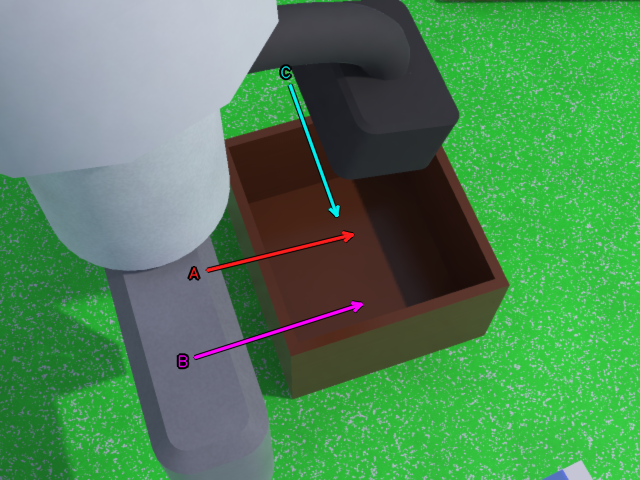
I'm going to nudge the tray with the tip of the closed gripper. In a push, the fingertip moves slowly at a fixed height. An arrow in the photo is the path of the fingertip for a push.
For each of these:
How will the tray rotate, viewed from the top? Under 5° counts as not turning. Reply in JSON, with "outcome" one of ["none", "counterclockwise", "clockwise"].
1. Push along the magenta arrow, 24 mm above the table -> {"outcome": "counterclockwise"}
